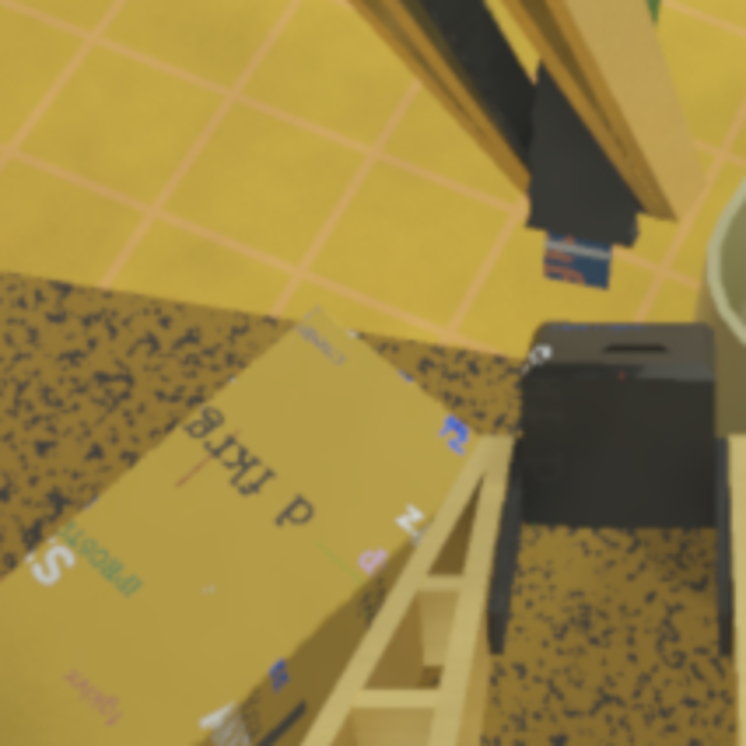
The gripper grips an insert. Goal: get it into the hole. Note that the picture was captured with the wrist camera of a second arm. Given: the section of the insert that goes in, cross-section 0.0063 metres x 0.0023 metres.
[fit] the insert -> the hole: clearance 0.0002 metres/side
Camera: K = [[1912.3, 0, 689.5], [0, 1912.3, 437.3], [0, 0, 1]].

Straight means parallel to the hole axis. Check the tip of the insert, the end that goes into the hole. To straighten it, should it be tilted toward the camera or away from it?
Toward the camera

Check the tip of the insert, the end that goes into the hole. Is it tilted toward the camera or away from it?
Away from it

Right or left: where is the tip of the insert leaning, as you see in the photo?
left

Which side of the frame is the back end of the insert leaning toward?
Right

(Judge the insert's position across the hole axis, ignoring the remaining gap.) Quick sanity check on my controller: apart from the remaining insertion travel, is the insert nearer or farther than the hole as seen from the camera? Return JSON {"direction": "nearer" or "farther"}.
{"direction": "nearer"}

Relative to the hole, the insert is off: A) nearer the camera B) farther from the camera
A

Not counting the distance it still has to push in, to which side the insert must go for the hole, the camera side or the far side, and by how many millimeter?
To the far side, 5 mm.

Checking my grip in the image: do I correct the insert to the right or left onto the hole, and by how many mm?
Right, 5 mm

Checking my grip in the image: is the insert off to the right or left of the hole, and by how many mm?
Left, 5 mm

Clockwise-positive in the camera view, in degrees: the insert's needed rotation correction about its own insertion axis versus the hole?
-11°

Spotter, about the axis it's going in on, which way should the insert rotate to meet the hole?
Counterclockwise
